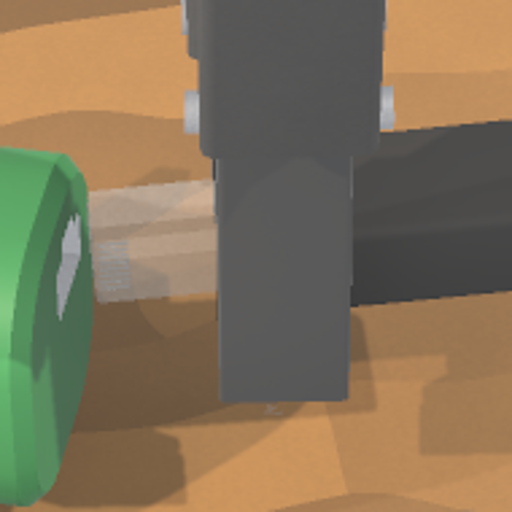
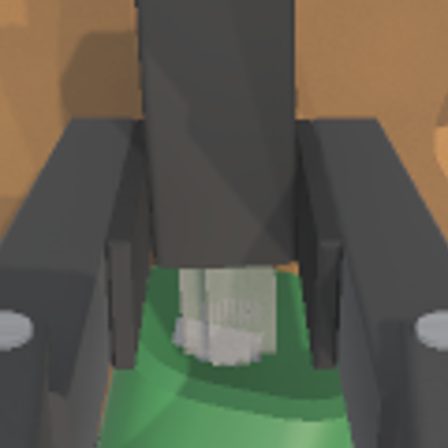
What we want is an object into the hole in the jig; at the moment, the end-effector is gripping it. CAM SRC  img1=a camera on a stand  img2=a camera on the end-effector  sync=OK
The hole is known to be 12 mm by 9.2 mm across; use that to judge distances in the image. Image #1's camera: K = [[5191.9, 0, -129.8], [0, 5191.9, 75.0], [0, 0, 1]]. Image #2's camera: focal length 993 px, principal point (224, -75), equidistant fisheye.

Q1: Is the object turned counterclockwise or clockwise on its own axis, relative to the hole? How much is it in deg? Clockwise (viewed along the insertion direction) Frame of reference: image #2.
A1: counterclockwise, 3.3°

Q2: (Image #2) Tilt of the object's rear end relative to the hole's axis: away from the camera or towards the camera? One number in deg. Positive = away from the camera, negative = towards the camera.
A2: -4.7

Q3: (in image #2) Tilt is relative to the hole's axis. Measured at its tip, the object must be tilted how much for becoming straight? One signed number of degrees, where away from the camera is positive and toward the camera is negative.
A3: -4.7°

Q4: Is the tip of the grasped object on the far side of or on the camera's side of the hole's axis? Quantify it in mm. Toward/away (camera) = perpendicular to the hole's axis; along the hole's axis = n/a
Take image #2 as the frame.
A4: camera's side, 4 mm

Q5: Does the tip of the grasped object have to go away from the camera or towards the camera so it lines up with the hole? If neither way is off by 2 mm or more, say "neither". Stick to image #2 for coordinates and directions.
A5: away

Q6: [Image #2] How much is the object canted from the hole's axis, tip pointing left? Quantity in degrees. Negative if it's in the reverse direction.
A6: -14.0

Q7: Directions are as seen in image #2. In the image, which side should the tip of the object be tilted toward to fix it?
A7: Left

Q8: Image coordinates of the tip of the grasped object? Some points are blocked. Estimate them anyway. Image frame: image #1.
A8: (91, 247)

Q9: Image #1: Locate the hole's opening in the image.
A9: (68, 266)

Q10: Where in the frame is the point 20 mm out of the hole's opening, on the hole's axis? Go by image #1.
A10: (239, 285)

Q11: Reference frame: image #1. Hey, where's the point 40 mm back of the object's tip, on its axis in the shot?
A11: (441, 212)

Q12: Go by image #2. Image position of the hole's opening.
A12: (218, 339)

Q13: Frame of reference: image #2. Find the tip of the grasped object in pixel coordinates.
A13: (230, 340)

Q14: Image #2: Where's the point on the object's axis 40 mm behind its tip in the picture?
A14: (217, 53)

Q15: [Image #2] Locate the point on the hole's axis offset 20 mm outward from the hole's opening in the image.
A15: (252, 212)

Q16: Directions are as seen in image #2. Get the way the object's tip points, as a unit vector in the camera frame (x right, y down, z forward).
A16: [0.04, 0.98, 0.22]

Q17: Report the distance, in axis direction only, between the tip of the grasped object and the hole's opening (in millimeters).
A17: 3 mm

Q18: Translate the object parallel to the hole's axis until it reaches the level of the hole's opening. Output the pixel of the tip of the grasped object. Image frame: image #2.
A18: (225, 359)

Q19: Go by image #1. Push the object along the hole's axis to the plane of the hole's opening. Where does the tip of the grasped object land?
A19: (64, 244)

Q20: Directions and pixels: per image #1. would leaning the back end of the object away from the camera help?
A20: no

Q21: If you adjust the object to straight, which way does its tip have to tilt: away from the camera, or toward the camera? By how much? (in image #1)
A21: Away from the camera, 8.4 degrees
